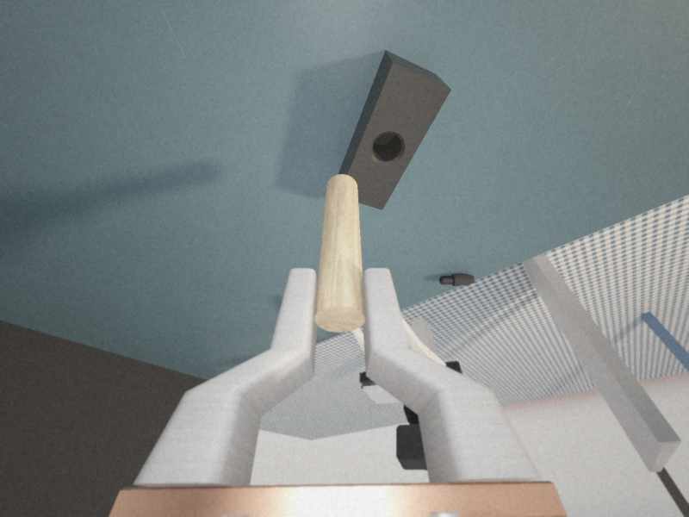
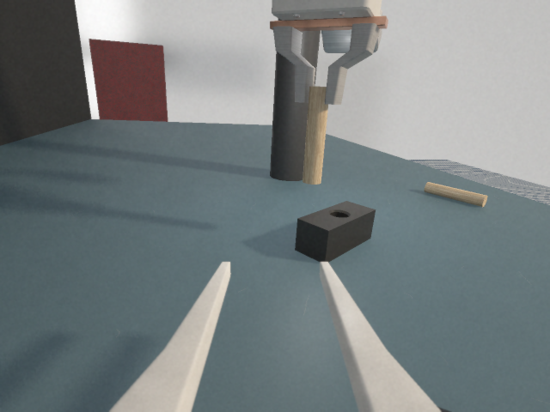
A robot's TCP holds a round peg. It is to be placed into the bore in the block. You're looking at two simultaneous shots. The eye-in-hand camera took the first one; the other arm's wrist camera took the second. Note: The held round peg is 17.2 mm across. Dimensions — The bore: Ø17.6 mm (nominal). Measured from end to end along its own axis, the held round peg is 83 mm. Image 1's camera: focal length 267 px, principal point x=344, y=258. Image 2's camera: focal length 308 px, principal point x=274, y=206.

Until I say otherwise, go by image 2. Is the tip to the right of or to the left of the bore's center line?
Left
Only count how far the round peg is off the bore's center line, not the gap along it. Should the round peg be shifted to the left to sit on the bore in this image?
No
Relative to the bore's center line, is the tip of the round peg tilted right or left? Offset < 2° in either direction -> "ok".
ok
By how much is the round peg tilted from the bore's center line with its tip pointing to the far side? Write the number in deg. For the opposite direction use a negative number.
-1
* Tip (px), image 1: x=342, y=188
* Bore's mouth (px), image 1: x=387, y=149
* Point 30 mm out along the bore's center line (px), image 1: x=394, y=174
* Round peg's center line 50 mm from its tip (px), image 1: x=340, y=252
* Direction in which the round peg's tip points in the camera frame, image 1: [0.00, -0.72, 0.69]
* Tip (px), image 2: x=311, y=182
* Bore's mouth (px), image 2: x=339, y=213
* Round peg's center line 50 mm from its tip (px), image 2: x=316, y=126
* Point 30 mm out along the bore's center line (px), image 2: x=343, y=183
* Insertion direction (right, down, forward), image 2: [-0.05, 0.94, 0.34]
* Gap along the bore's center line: 28.6 mm
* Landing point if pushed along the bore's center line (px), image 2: x=308, y=210
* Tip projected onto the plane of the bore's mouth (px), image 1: x=341, y=163
